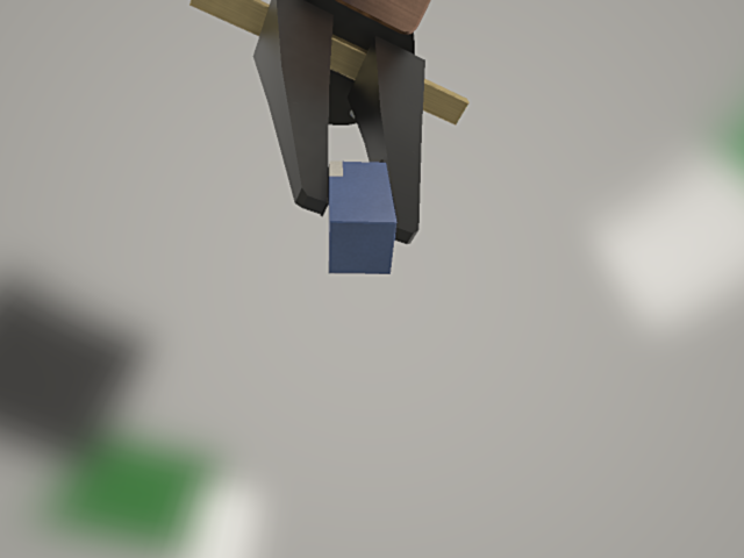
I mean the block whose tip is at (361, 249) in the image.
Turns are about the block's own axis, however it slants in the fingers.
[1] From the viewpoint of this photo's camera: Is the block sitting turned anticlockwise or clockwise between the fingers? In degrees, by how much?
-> anticlockwise, 22 deg

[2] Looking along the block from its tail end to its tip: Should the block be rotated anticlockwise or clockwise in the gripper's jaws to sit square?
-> anticlockwise

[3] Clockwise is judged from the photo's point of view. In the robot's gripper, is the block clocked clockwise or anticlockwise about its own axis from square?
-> anticlockwise
